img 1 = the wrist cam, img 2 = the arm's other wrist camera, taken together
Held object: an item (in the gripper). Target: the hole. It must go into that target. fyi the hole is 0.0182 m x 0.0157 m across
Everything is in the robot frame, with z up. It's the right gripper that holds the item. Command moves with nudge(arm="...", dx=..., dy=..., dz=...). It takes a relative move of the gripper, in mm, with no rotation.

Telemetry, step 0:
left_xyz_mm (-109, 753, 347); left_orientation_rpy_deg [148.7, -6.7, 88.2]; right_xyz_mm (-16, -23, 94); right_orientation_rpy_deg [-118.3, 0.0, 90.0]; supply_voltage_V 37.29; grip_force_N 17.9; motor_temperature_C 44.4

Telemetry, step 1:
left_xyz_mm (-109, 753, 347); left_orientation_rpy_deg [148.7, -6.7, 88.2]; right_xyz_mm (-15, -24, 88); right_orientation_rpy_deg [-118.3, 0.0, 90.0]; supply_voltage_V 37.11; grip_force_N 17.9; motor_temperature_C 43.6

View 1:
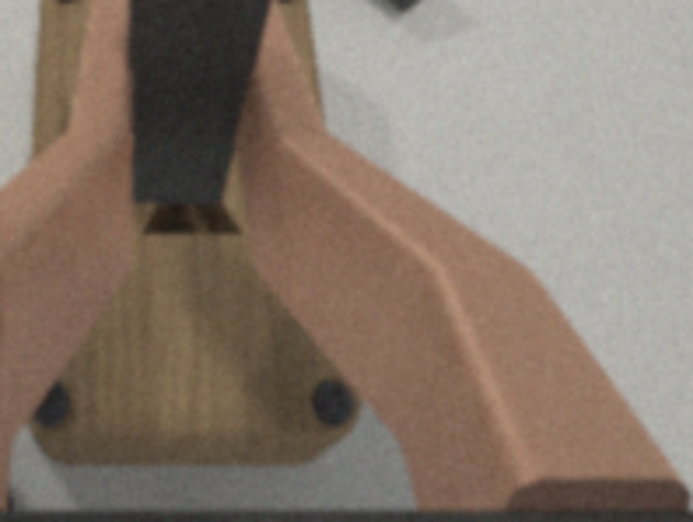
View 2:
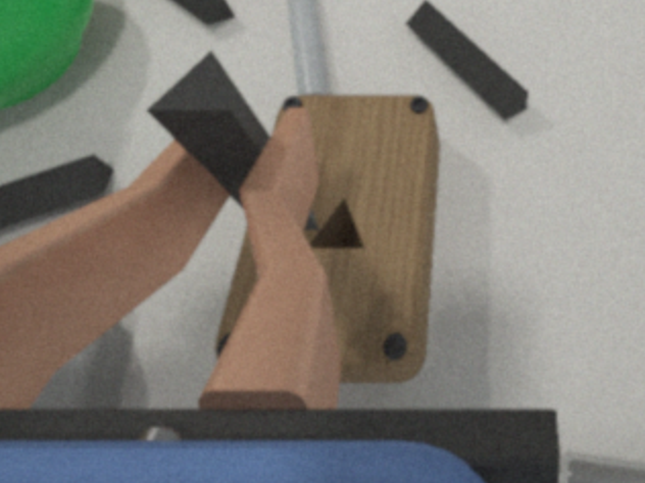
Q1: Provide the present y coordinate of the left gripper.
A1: 753 mm
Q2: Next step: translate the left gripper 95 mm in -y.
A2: nudge(arm="left", dx=0, dy=-95, dz=0)
